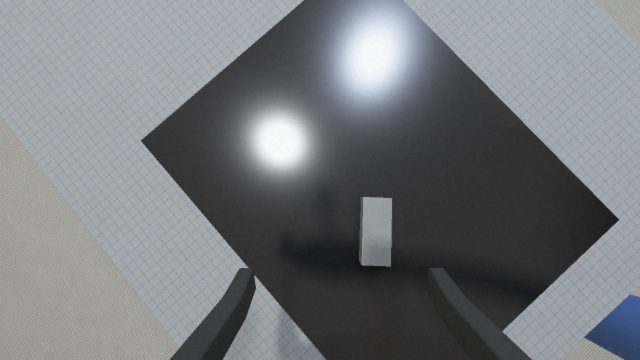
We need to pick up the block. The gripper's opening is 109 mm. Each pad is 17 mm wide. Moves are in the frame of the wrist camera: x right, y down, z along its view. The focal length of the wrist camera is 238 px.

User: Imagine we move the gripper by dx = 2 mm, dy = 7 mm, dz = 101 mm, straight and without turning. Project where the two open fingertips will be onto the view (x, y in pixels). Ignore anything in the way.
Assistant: [282, 245] and [385, 245]

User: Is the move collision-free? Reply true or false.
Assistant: false

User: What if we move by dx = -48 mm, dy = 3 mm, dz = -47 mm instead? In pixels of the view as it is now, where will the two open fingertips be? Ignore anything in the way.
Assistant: [117, 329] and [364, 330]

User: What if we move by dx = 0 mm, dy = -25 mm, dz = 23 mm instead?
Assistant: [263, 231] and [412, 231]

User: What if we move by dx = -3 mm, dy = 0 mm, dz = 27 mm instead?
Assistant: [260, 264] and [405, 263]

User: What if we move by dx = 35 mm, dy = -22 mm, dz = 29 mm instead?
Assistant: [311, 234] and [456, 233]
